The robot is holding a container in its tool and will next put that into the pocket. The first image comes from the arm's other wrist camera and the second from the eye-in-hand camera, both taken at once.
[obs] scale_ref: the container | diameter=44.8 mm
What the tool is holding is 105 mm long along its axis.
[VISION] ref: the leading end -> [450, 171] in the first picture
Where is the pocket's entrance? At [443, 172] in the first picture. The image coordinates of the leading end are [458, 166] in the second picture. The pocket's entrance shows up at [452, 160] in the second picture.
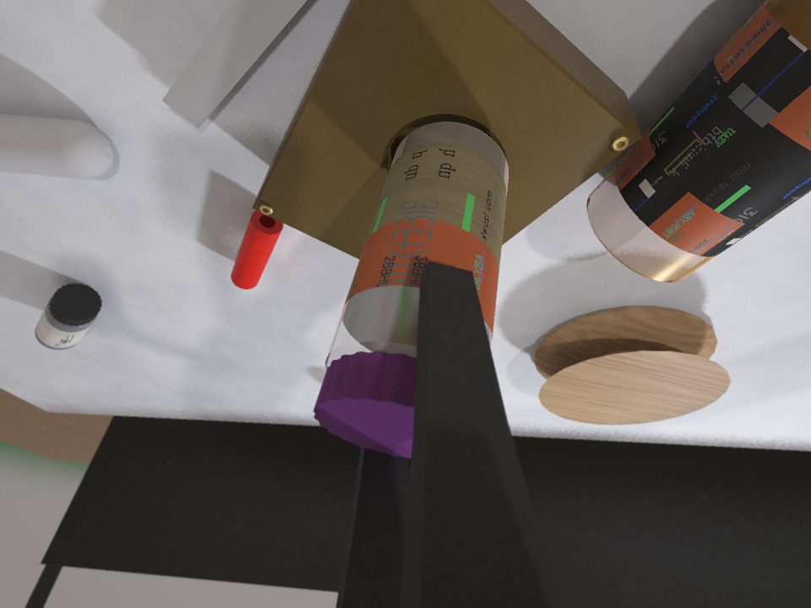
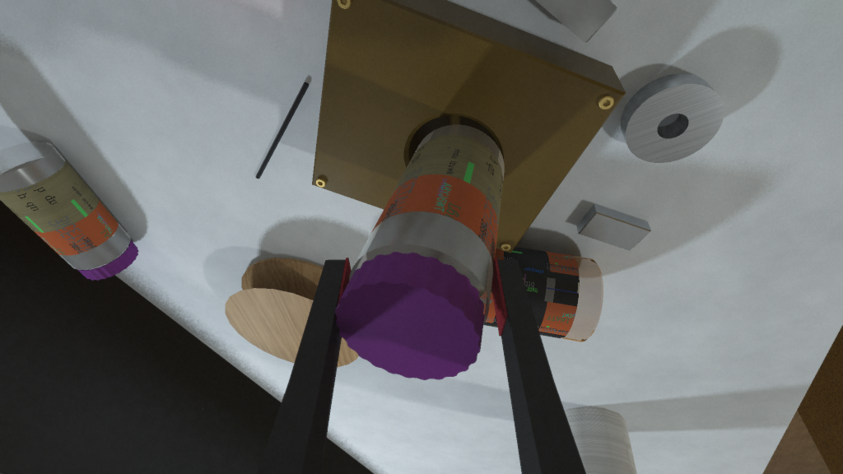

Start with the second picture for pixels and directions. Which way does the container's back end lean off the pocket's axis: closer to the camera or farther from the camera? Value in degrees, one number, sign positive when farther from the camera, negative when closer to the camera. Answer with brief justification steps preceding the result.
Leading end at [458, 166]
50 mm back along its center line: [440, 224]
If it were straight, that would be at [446, 234]
The difference has a component of 8.4 px closer to the camera
At about 1.83 px/mm, that's 8.4 / 1.83 = 4.6 mm
Its back end leans asin(4.6 / 50) = 5° that way, so its leading end points farther from the camera
So: -5
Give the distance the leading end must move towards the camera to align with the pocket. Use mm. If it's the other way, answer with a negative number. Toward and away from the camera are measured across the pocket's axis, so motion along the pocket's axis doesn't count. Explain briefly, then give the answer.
The second picture: leading end at [458, 166], pocket at [452, 160]
The first picture: leading end at [450, 171], pocket at [443, 172]
Let g be the gap along the axis, d the offset away from the second picture's camera, and s the offset to the right in the second picture
s ≈ 3.5 mm
In the second picture it looks 2.4 mm out along the axis: 0.54 g + 0.84 d - 0.01 s = 2.4
In the first picture it looks 2.6 mm across the axis (right is positive): 0.92 d + 0.4 s = 2.6
Solving: g = 2.5 mm, d = 1.3 mm
So: +1.3
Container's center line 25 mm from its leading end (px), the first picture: [440, 215]
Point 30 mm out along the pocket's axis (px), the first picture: [440, 225]
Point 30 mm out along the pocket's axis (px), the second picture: [445, 197]
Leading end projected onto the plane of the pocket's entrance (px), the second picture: [459, 164]
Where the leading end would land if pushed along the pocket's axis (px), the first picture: [450, 167]
